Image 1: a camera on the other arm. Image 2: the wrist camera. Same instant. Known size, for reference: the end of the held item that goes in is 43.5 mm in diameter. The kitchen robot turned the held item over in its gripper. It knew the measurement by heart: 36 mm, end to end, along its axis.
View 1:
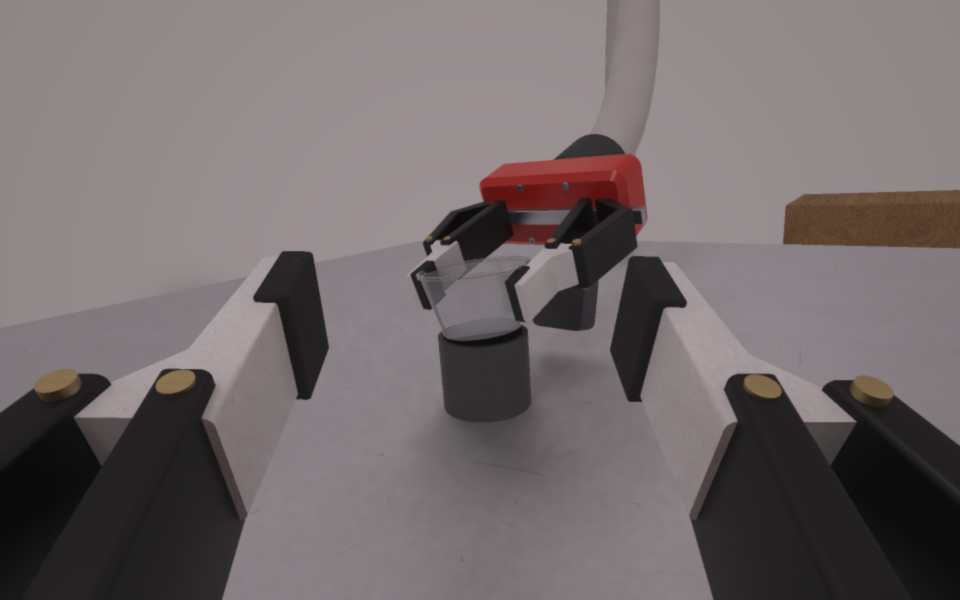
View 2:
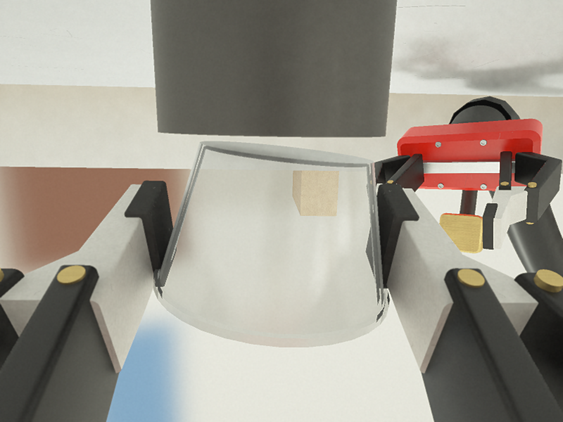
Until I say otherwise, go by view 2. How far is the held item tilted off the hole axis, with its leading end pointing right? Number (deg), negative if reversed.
5.1
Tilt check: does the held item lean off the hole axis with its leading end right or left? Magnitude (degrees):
Right, 5.1°
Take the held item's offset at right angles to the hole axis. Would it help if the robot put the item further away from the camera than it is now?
No
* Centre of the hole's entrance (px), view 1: (482, 332)
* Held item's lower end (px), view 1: (482, 328)
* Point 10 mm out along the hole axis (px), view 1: (481, 316)
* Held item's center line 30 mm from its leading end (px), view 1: (474, 276)
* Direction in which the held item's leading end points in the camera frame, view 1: [0.14, 0.97, 0.19]
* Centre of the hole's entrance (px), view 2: (272, 133)
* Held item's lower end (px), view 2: (286, 150)
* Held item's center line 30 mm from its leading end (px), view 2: (274, 261)
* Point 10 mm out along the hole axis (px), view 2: (271, 175)
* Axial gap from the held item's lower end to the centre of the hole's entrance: 4.4 mm
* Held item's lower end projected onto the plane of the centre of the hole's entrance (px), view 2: (287, 133)
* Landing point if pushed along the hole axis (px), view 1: (482, 336)
